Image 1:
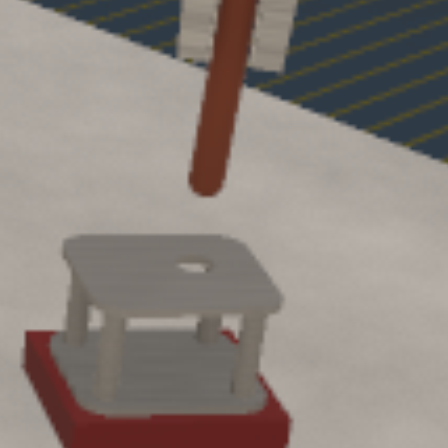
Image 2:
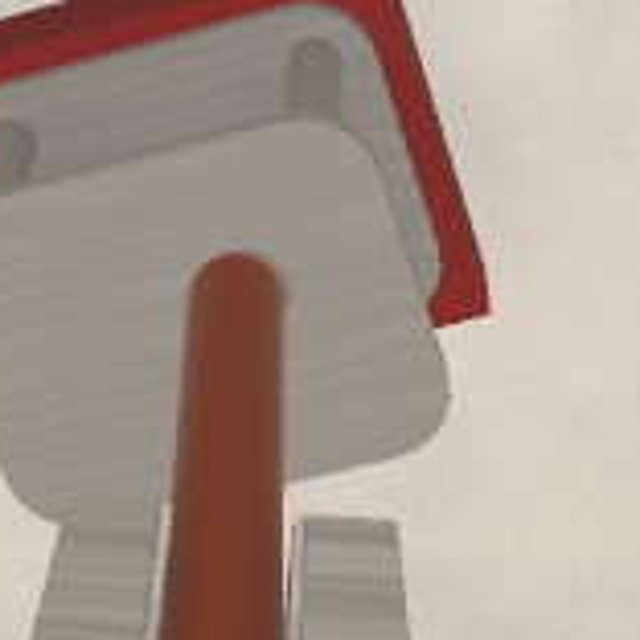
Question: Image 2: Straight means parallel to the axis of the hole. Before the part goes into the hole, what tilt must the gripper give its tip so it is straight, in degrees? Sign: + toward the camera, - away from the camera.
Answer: -3.2°

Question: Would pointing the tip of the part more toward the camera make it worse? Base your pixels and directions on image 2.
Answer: Yes

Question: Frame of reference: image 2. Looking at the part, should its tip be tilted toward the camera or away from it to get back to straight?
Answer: away

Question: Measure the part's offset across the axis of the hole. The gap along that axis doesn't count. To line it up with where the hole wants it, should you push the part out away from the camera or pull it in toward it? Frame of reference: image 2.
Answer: Push out

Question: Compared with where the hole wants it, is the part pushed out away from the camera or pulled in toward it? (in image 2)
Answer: Pulled in
